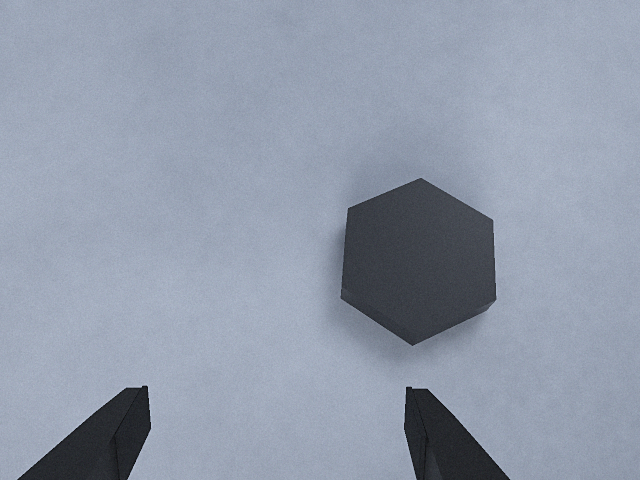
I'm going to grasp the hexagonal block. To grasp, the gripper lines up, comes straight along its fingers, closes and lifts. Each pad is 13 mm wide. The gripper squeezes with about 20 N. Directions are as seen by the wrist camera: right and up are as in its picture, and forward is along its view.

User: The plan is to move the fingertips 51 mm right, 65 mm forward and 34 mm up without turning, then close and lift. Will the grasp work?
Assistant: Yes

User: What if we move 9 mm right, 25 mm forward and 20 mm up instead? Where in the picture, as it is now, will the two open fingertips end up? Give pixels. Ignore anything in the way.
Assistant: (200, 320) and (420, 321)

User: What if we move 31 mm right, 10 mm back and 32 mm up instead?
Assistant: (260, 292) and (531, 293)

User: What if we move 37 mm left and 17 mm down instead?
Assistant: (16, 467) and (272, 467)
